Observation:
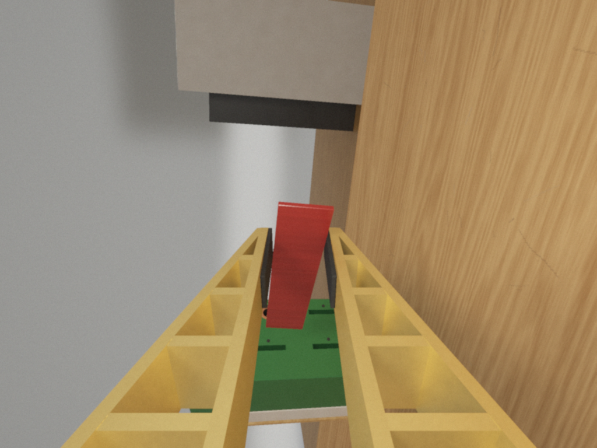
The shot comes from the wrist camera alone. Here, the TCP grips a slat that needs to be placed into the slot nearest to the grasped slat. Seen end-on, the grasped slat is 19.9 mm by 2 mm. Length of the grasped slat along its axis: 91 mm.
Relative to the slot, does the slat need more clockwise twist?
No.
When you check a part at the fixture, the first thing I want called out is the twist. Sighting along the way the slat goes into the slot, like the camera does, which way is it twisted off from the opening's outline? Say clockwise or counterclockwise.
clockwise
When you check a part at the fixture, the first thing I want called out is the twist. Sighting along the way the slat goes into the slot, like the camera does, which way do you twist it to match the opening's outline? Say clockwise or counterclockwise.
counterclockwise
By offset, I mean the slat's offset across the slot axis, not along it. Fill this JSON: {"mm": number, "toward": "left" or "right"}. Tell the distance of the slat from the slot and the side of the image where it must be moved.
{"mm": 6.6, "toward": "left"}
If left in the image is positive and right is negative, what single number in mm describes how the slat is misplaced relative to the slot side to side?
-6.6 mm
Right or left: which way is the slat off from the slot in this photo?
It's off to the right.
